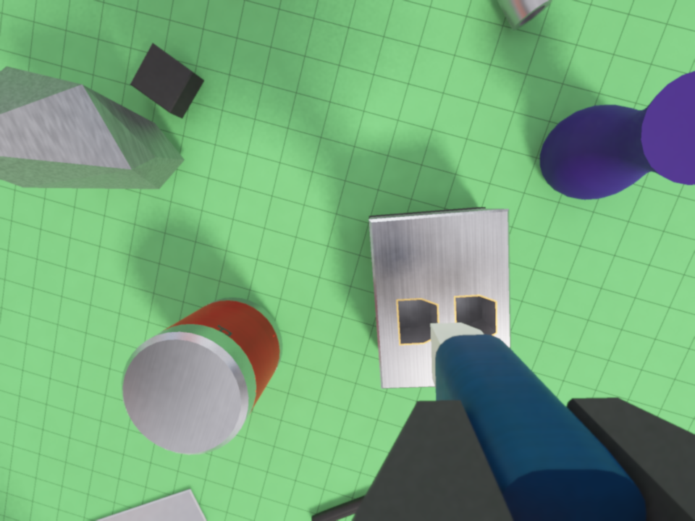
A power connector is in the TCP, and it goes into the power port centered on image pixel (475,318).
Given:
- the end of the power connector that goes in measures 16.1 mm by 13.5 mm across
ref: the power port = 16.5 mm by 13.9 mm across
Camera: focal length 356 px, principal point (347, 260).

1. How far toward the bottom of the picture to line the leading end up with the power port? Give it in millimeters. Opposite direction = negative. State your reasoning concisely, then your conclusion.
Leading end at (455, 350), power port at (475, 318)
Gap along the axis ≈ 30.5 mm
Pushed straight in, it lands at (436, 316)
Its miss has a component of 1.0 px toward the top of the picture
Scale that way ≈ 2.67 px/mm
Offset = 1.0 / 2.67 = 0.4 mm
Final answer: 0.4
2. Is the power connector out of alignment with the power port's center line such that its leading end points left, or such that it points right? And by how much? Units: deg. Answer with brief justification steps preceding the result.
Leading end at (455, 350)
50 mm back along its center line: (535, 492)
If it were straight, that would be at (535, 492)
The difference has a component of 0.0 px right
At about 7.4 px/mm, that's 0.0 / 7.4 = 0.0 mm
Its tail end leans asin(0.0 / 50) = 0° that way
Final answer: 0°
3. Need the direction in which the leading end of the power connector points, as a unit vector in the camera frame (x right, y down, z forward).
[0.07, -0.15, 0.99]
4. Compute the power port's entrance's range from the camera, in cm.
13.8 cm
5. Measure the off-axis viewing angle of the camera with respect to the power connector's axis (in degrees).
25°
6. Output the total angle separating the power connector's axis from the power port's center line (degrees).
0°
